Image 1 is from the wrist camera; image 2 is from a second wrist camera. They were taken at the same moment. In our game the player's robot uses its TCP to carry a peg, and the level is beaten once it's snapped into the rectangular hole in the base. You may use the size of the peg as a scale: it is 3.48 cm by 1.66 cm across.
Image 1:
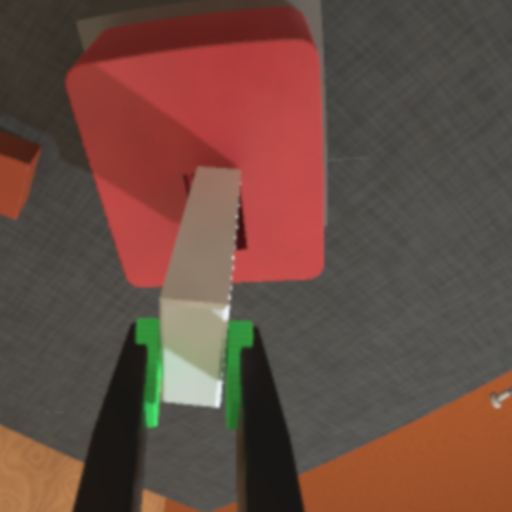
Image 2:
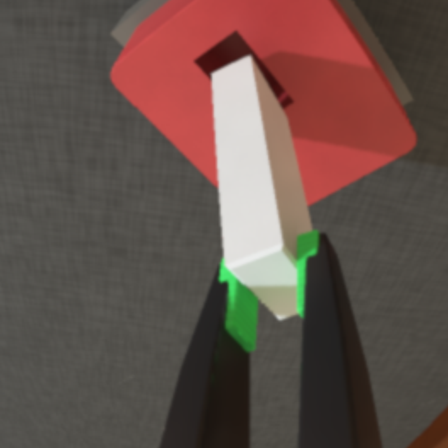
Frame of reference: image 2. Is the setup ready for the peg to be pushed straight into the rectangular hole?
Not yet. Swing the peg's back end 6° left and 8° closer to the camera, pivoting on its tip. Turn it 10° counterclockwise, as seen from its back end. Shift the peg 2 mm left and 4 mm closer to the camera. Then slide it straight in.
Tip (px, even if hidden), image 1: [217, 207]
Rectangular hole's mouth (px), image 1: [216, 213]
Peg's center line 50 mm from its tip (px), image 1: [206, 272]
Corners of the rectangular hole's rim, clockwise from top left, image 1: [182, 174], [238, 170], [247, 249], [198, 252]
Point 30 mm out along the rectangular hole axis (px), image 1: [212, 260]
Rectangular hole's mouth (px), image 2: [244, 81]
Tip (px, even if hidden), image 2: [250, 94]
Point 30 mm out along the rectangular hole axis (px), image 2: [243, 117]
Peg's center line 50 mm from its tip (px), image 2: [264, 181]
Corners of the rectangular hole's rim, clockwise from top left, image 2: [193, 60], [236, 29], [294, 102], [252, 128]
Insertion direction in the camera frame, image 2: [-0.03, -0.73, 0.69]
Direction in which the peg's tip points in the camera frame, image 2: [-0.12, -0.81, 0.57]
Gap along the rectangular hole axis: 3 mm
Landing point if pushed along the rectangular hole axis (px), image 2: [250, 91]
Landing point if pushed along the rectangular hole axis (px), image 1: [217, 203]
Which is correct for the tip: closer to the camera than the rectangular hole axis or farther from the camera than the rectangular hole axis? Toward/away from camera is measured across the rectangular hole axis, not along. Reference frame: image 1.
Closer
